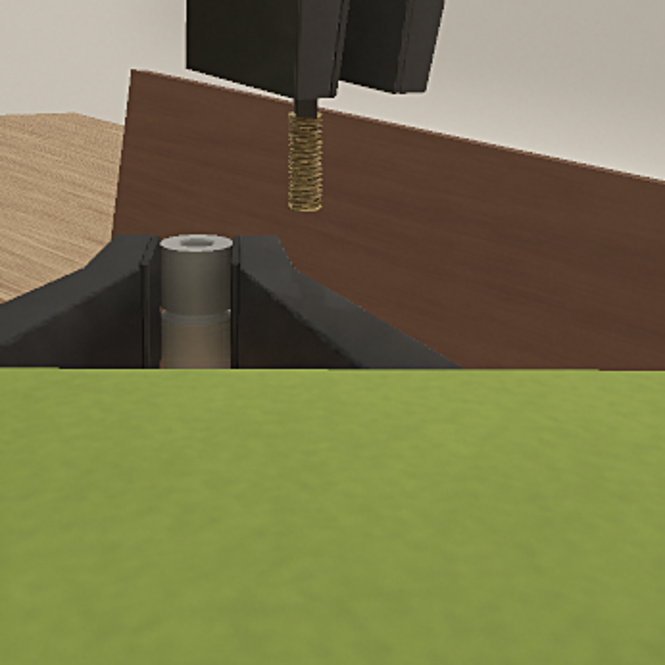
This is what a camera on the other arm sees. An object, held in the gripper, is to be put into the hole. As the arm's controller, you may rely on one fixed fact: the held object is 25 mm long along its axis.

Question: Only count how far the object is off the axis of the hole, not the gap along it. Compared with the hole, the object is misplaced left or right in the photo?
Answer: Right
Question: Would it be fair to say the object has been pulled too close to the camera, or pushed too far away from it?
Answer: pulled
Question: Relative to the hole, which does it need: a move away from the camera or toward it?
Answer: away
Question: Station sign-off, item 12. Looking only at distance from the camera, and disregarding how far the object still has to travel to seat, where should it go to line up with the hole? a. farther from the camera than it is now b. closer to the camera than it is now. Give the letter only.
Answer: a
